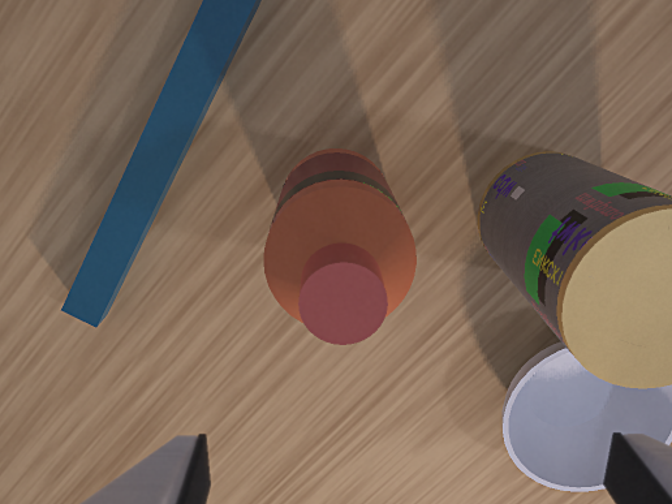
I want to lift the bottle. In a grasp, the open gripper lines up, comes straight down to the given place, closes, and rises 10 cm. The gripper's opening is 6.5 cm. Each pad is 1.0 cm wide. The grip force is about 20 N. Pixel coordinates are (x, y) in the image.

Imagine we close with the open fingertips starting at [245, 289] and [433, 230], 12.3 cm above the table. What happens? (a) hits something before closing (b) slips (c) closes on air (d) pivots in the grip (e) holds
e
